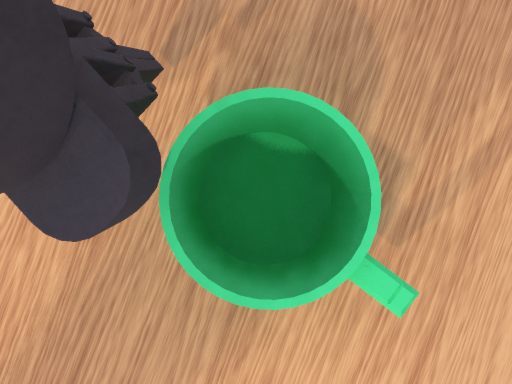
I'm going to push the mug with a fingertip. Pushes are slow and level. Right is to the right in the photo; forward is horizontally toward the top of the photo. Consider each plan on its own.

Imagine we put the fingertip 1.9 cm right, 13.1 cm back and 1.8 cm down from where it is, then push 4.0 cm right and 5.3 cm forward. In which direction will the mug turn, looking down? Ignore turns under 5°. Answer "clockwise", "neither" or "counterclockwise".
neither

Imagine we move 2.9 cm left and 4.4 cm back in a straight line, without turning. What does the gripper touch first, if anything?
Nothing

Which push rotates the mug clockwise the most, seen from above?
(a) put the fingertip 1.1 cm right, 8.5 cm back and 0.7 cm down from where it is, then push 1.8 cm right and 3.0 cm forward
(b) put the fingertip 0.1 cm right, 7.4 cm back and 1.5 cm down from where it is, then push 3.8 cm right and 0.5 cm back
(a)

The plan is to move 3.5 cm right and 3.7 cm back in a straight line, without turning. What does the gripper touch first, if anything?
The mug
